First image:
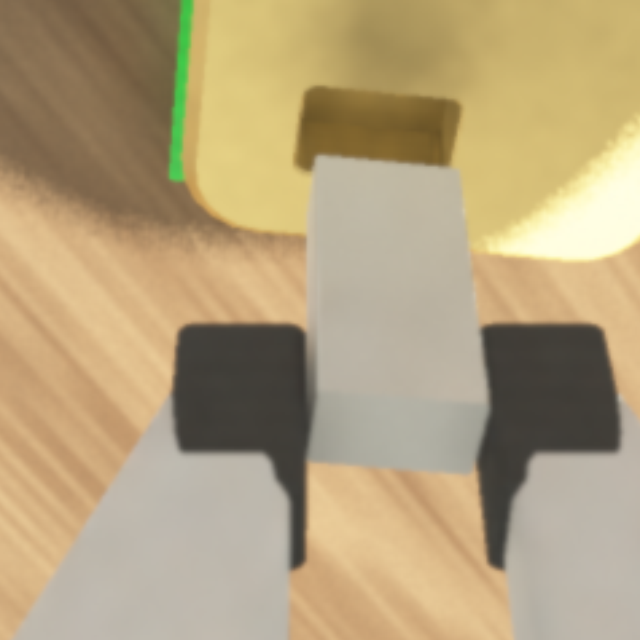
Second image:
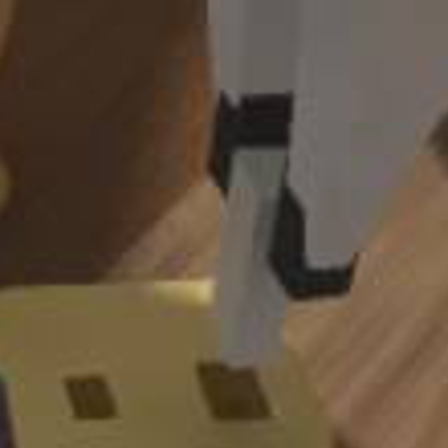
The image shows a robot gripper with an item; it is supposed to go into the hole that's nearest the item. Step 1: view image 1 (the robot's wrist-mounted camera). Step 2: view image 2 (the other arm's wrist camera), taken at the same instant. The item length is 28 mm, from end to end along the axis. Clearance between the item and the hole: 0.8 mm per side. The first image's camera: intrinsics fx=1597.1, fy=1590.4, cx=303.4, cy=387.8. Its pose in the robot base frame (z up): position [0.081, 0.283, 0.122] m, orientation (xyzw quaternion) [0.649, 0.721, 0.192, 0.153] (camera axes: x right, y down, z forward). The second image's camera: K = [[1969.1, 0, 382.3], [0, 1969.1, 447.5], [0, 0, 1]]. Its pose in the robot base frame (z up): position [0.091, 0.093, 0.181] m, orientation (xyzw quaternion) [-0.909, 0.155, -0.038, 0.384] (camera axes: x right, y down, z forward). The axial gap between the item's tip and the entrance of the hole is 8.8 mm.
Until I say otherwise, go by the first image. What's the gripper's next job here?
It's lined up and straight, so slide it straight in.
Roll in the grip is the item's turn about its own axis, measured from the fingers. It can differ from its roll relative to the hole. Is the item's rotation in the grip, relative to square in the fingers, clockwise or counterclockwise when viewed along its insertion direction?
Clockwise
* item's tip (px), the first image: [381, 197]
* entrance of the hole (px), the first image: [377, 138]
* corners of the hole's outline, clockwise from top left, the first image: [306, 87], [464, 103], [446, 186], [294, 172]
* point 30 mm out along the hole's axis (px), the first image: [392, 370]
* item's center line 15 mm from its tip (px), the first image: [389, 314]
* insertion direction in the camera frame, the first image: [0.00, -0.68, 0.74]
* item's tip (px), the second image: [241, 340]
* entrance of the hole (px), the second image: [233, 388]
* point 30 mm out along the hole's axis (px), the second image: [265, 215]
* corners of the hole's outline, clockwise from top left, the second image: [192, 360], [250, 357], [275, 417], [216, 421]
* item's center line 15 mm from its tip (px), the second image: [257, 253]
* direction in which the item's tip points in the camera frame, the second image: [-0.19, 0.75, 0.63]
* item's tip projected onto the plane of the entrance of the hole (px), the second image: [233, 388]
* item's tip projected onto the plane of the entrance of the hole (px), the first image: [378, 137]
